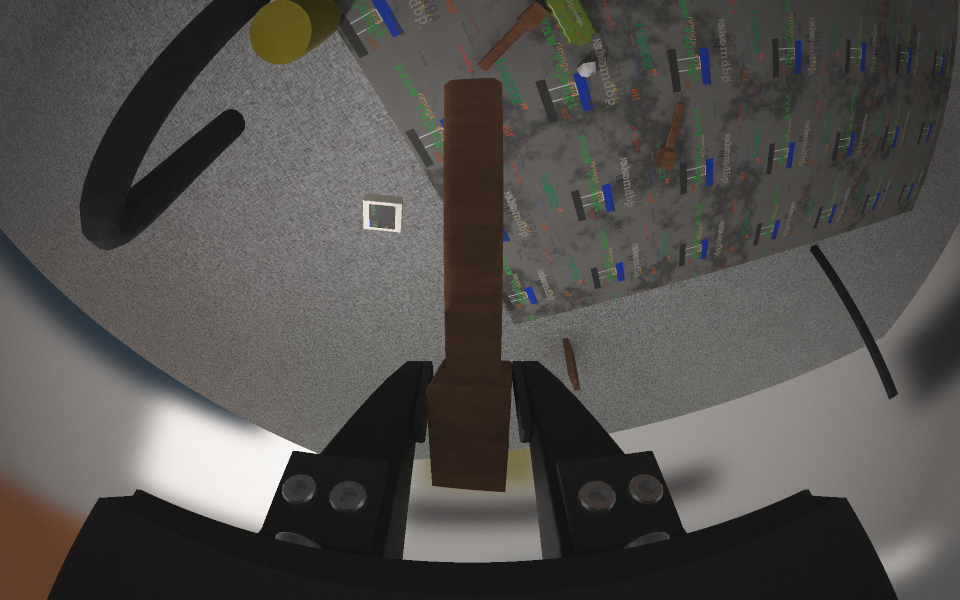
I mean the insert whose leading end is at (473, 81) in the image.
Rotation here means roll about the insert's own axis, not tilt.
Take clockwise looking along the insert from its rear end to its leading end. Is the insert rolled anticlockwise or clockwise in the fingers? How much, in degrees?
7° anticlockwise
